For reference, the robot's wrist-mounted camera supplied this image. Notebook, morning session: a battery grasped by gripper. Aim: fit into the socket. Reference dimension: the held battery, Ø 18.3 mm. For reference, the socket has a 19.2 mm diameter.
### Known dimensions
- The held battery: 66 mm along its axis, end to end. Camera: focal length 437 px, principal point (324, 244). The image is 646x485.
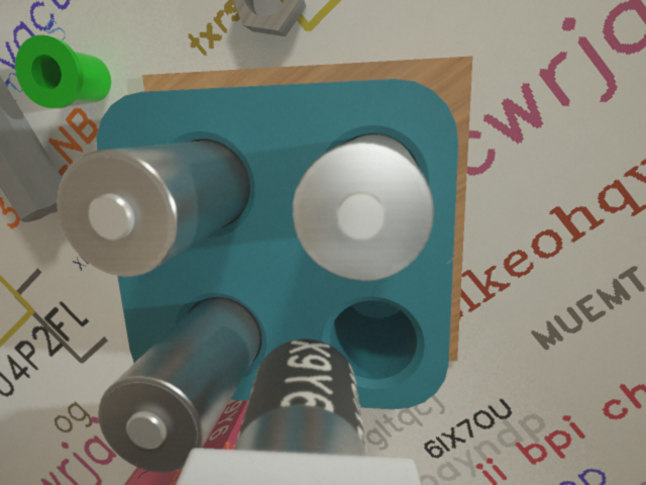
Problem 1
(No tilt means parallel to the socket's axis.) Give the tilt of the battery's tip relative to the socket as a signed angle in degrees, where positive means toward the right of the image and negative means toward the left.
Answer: -8°

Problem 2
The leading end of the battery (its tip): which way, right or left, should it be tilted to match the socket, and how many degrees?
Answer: Right, 8°

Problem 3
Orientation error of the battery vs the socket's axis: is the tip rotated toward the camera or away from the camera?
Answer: away
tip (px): (305, 385)
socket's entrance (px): (372, 344)
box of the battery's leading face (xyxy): [255, 338, 355, 430]
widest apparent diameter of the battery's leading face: 100 px
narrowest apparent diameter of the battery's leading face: 92 px
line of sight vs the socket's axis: 28°
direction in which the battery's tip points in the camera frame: [-0.01, -0.19, 0.98]
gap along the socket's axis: 18 mm
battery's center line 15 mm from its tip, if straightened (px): (286, 442)
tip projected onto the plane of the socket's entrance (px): (320, 338)
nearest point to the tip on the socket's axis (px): (368, 392)
